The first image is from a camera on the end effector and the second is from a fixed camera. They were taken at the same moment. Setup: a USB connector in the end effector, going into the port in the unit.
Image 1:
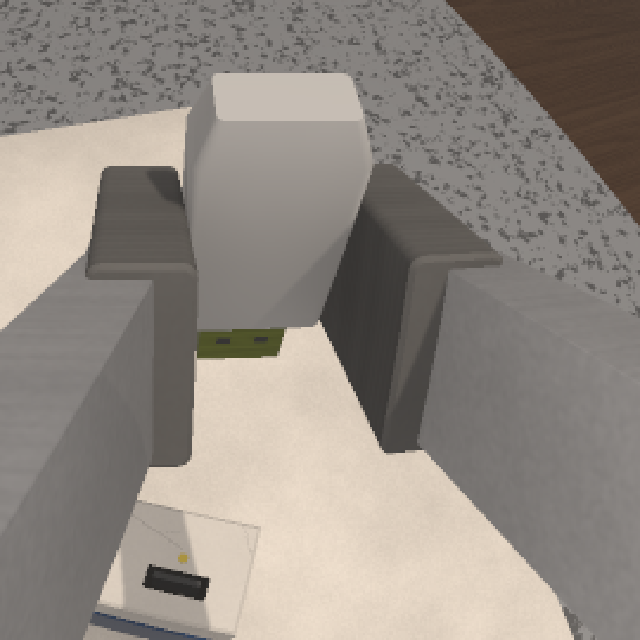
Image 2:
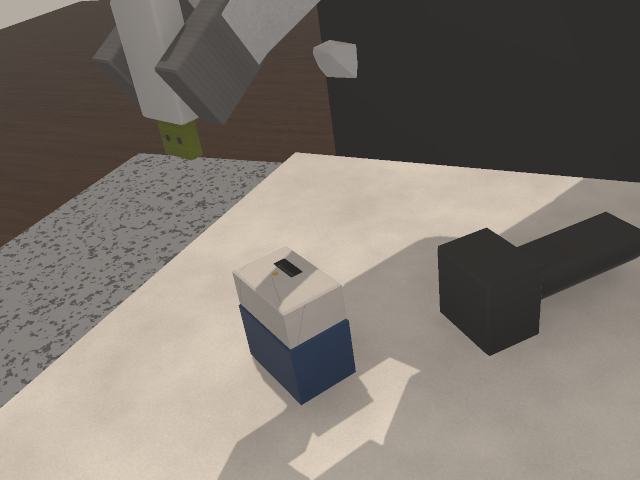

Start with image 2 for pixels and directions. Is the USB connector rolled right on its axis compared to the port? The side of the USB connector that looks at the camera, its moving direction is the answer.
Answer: yes

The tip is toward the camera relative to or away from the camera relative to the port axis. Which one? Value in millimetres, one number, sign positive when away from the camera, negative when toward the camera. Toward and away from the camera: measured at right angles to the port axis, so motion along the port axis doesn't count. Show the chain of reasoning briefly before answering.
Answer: Tip at (184, 154), port at (287, 267)
Gap along the axis ≈ 53.4 mm
Pushed straight in, it lands at (223, 299)
Its miss has a component of 16.5 px toward the camera
Scale that way ≈ 1.61 px/mm
Offset = 16.5 / 1.61 = 10.2 mm
=> -10.2
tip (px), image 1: (236, 345)
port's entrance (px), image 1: (176, 582)
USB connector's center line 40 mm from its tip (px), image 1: (275, 160)
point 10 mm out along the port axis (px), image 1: (179, 573)
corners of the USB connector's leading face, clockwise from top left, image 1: (195, 333), (274, 331), (277, 357), (196, 359)
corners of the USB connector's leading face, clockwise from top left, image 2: (165, 154), (177, 148), (203, 154), (191, 161)
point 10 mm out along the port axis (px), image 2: (283, 244)
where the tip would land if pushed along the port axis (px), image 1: (207, 465)
